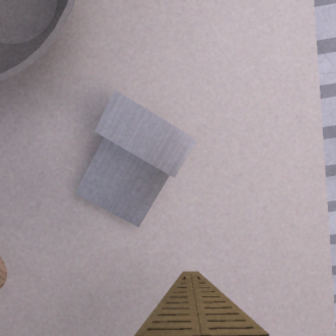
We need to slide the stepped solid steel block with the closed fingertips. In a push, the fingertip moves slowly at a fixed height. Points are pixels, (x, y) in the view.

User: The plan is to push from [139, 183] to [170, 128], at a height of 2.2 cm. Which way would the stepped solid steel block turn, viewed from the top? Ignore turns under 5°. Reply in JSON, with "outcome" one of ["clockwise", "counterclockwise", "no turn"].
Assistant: {"outcome": "counterclockwise"}

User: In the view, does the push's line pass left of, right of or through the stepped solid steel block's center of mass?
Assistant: Right of it

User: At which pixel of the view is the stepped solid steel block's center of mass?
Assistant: [140, 150]

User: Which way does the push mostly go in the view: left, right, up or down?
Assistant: up
